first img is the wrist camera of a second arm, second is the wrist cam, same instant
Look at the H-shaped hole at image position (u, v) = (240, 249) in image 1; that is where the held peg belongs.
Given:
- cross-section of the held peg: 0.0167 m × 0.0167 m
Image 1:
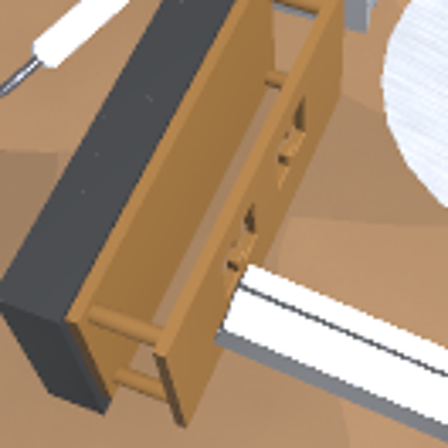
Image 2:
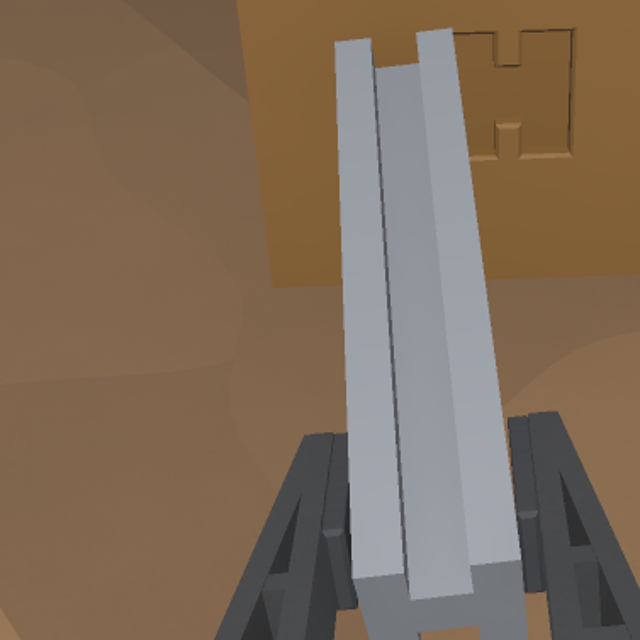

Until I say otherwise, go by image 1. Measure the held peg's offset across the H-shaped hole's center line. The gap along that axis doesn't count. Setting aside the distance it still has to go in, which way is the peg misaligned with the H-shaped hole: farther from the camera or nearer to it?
Nearer

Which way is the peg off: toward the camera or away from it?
Toward the camera, 10 mm.

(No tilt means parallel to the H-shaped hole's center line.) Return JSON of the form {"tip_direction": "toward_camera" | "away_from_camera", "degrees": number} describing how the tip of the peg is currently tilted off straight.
{"tip_direction": "toward_camera", "degrees": 15}

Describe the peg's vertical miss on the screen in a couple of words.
Too far down

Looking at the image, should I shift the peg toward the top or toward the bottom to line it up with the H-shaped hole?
Shift it toward the top of the image.

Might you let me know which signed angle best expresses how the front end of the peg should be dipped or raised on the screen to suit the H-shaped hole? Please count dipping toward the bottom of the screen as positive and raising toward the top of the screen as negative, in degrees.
+3°

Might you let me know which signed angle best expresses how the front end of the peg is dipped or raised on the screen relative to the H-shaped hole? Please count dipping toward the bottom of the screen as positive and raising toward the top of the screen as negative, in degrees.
-3°

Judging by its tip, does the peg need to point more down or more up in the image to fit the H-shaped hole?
down
